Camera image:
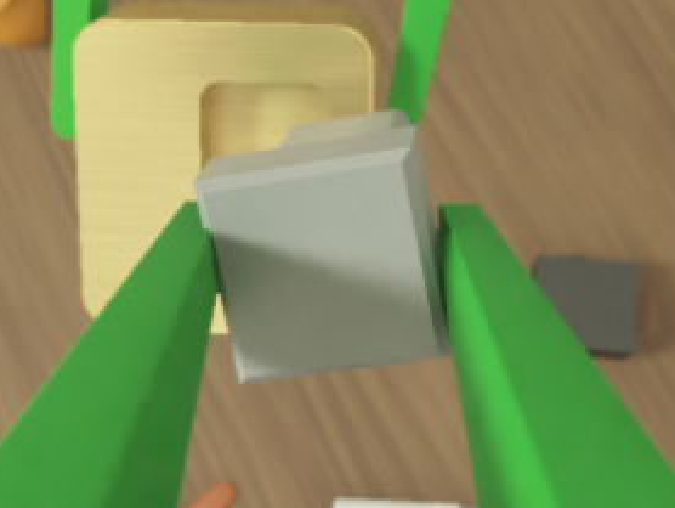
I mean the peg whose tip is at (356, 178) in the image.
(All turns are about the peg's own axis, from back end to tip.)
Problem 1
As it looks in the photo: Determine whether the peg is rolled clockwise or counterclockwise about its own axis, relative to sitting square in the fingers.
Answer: counterclockwise

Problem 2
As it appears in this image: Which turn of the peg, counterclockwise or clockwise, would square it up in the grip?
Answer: clockwise

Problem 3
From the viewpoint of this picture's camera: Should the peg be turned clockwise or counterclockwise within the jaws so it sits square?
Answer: clockwise

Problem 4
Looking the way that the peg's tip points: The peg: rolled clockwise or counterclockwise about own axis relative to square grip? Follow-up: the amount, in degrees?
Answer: counterclockwise, 12°
